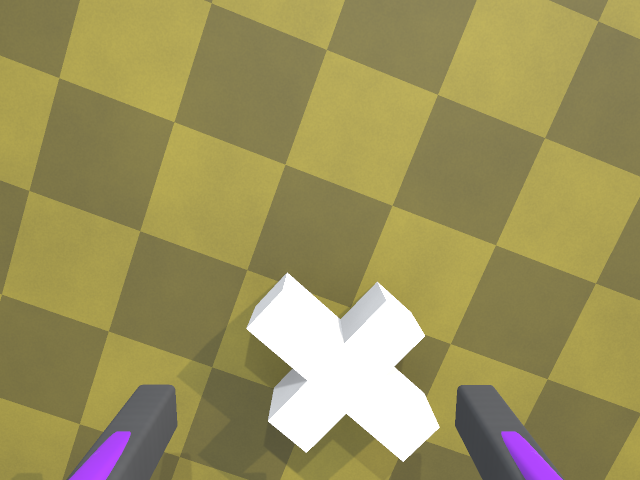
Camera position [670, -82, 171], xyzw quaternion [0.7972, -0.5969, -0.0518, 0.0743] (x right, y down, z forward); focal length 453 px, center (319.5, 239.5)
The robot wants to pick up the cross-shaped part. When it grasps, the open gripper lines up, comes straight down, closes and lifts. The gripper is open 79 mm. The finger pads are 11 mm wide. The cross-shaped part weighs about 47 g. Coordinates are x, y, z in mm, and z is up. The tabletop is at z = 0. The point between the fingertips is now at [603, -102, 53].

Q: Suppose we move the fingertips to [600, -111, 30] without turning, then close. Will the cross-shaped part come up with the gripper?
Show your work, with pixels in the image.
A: Open fingertips: [222, 386] and [458, 386]
Their height above the table: 30 mm
Way in: clear.
Between the pads: nothing. They close 6 mm short of it.
Answer: No
